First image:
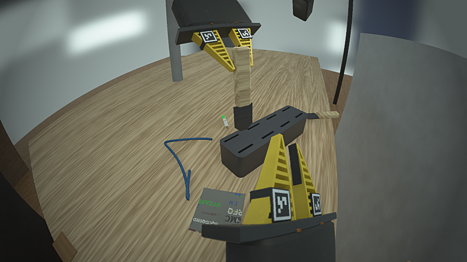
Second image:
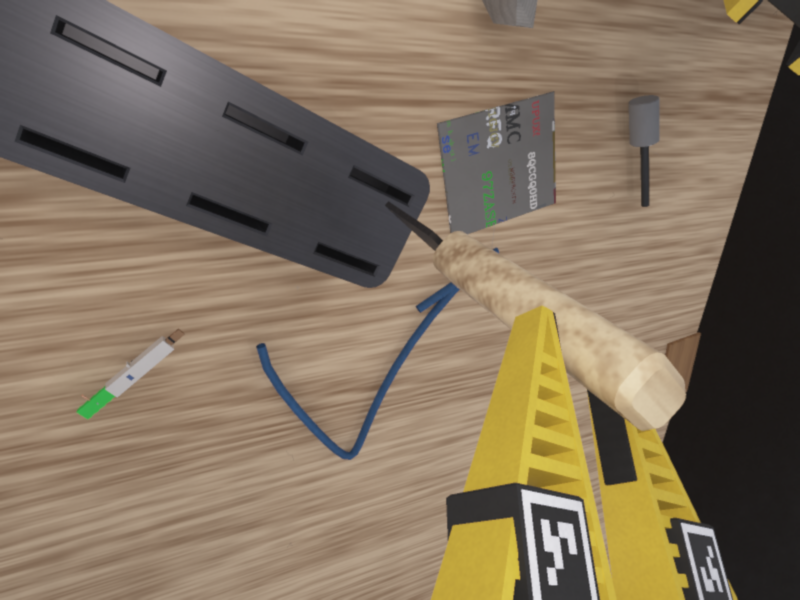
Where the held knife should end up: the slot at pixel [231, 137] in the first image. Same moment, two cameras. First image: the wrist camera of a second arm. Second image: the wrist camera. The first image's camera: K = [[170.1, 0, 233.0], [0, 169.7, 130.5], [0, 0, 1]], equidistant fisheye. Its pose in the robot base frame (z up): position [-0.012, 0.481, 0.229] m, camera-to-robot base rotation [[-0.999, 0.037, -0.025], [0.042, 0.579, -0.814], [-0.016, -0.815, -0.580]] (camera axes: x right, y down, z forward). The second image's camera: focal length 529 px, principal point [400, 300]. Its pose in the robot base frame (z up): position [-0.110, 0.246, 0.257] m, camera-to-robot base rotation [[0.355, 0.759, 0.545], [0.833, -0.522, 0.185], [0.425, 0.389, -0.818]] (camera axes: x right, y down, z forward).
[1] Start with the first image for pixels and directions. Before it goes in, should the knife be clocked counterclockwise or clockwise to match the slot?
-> counterclockwise

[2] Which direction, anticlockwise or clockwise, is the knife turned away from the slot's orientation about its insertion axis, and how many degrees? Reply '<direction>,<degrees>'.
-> clockwise,15

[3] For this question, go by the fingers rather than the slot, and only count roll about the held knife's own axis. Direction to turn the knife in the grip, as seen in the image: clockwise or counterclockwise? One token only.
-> counterclockwise

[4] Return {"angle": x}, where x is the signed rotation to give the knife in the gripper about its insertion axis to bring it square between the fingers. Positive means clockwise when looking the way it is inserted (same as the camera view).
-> {"angle": -11}

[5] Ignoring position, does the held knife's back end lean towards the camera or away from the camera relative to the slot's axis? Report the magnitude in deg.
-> 0°

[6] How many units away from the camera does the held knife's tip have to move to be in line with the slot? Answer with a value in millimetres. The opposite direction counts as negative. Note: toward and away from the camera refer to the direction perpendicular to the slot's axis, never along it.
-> 17.8

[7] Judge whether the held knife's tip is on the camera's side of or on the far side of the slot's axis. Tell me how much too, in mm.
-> camera's side, 17.8 mm
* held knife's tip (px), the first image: [243, 130]
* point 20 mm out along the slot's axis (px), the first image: [231, 126]
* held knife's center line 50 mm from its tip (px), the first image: [242, 95]
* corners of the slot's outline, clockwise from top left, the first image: [223, 140], [237, 133], [238, 134], [225, 142]
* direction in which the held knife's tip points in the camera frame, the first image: [0.05, 0.82, 0.57]
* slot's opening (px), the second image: [347, 260]
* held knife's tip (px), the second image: [401, 219]
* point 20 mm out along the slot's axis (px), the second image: [366, 277]
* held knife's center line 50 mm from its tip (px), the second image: [481, 275]
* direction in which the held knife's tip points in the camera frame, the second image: [-0.43, -0.42, 0.80]
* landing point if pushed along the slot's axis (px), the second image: [371, 200]
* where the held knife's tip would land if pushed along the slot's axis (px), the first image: [243, 145]

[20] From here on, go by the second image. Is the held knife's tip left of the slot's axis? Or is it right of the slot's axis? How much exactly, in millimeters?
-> right, 10.8 mm

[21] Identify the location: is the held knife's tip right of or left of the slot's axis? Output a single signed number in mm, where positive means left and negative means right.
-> -10.8
